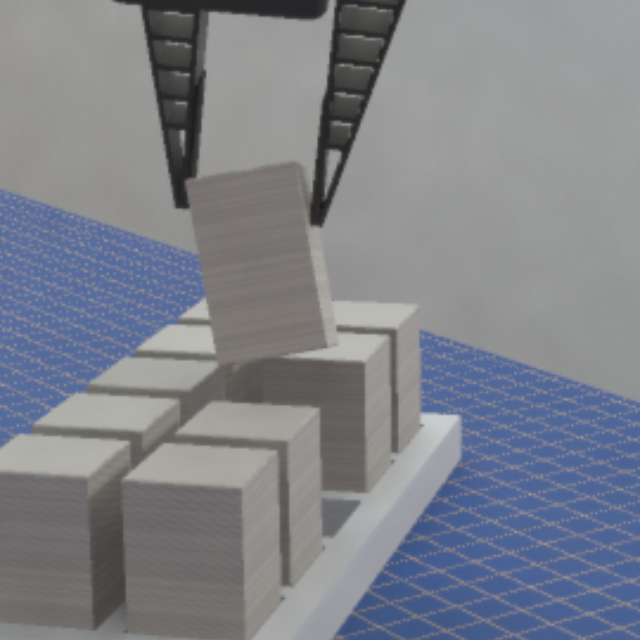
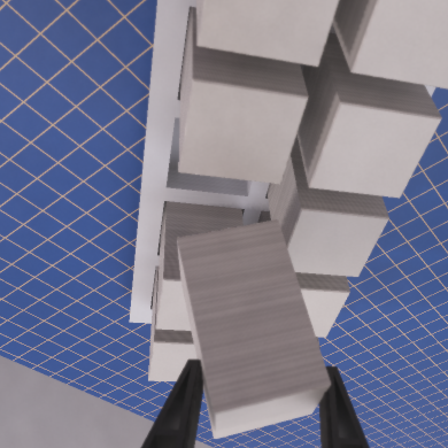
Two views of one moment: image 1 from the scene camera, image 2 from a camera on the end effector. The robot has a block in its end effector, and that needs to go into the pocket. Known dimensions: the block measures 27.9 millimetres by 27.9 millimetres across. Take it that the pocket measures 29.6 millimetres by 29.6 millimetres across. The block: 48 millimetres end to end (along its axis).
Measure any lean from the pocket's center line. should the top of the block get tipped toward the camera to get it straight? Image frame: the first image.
yes
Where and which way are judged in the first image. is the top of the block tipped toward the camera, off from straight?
no
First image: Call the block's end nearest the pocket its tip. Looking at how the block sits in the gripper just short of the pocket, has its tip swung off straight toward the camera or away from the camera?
Its tip has swung 14° toward the camera.
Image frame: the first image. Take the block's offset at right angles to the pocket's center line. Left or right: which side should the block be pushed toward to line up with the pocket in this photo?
right
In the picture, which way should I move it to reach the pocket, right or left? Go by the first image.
right
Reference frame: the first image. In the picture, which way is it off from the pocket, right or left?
left
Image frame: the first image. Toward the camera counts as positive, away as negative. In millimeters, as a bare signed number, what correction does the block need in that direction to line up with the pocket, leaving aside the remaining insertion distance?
1.1
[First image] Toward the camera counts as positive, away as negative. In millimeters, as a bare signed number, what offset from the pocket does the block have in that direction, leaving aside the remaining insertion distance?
-1.1
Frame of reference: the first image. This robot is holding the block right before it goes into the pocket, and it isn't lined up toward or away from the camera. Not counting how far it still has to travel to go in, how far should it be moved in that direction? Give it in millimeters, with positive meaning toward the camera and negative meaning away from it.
+1.1 mm
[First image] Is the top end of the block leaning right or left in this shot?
Left.
